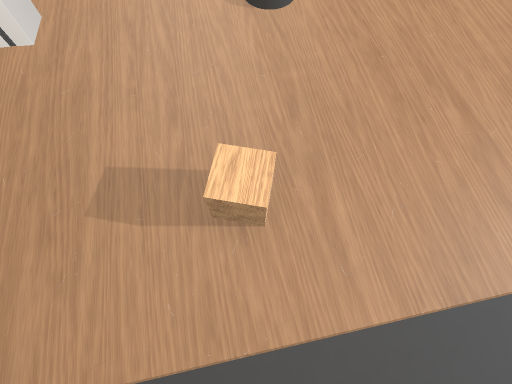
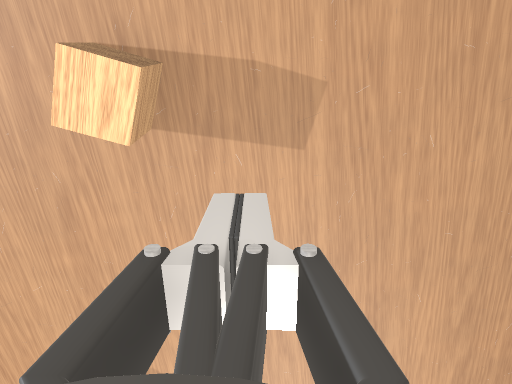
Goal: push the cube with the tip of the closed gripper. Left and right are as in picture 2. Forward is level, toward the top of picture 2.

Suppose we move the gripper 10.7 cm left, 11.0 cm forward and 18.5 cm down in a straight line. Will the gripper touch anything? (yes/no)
no
